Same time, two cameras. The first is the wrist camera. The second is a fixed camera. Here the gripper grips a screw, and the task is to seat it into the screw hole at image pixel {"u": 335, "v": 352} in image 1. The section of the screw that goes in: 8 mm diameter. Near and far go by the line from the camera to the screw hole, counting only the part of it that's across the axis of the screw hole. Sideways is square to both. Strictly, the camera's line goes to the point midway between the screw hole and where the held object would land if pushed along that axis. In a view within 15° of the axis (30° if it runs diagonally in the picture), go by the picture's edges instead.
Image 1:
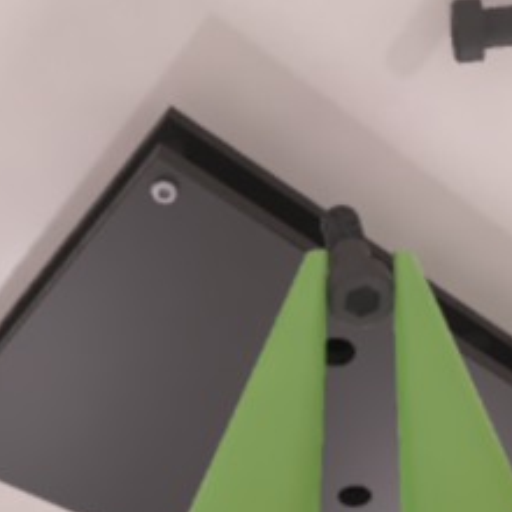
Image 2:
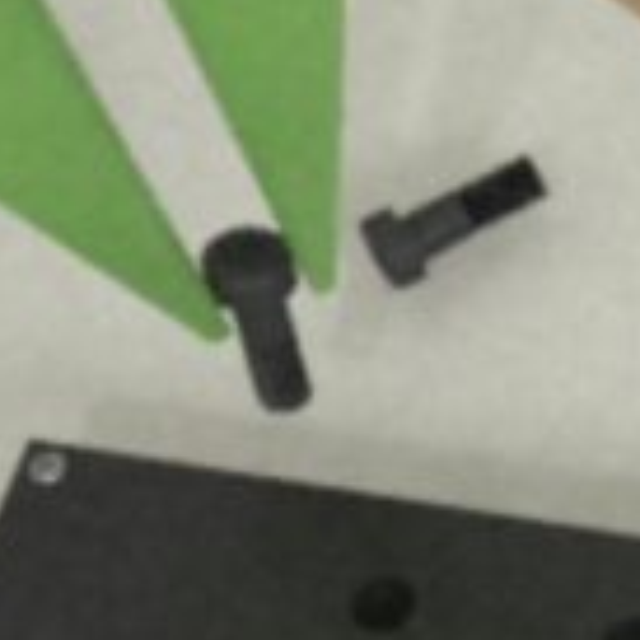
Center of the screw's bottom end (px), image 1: (340, 221)
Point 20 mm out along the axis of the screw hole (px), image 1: (337, 416)
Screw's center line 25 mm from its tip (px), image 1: (359, 290)
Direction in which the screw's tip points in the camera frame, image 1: [-0.16, -0.55, 0.82]
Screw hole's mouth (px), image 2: (383, 605)
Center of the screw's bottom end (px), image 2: (285, 395)
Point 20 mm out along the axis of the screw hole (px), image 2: (347, 527)
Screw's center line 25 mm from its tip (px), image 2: (250, 272)
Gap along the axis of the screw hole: 3 mm
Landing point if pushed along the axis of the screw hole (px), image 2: (290, 407)
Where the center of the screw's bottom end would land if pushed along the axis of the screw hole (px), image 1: (339, 213)

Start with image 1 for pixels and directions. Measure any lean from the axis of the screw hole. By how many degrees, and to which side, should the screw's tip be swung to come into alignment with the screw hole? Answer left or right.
7 degrees, right

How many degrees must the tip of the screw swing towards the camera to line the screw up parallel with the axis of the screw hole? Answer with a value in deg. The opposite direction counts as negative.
4

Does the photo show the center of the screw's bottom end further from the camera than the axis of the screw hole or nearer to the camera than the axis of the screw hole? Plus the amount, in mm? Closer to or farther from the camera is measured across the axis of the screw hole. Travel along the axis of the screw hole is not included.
Nearer, 38 mm

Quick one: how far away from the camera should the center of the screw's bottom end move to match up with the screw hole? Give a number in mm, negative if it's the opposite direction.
38
